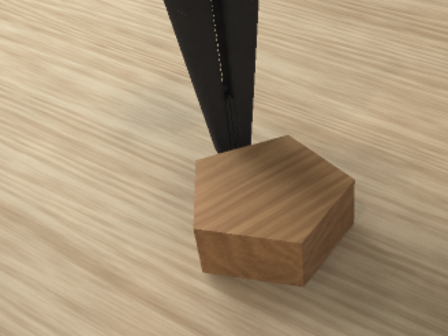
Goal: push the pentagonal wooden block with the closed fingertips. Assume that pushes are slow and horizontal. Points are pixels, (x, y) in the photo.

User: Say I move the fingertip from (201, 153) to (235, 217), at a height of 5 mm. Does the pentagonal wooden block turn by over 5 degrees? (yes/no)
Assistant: yes
